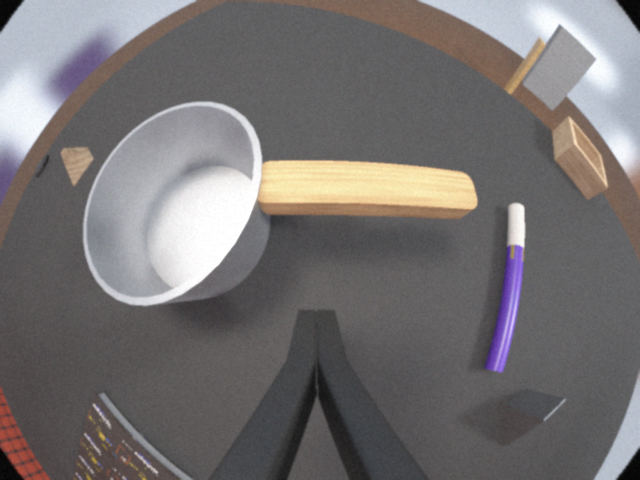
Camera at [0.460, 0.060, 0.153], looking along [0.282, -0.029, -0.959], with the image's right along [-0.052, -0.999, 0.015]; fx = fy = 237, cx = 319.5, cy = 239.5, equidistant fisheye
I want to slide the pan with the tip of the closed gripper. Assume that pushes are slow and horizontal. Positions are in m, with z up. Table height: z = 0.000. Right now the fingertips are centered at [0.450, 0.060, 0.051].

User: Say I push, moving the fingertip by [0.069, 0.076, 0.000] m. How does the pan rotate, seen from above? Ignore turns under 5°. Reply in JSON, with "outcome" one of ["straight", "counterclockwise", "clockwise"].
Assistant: {"outcome": "straight"}
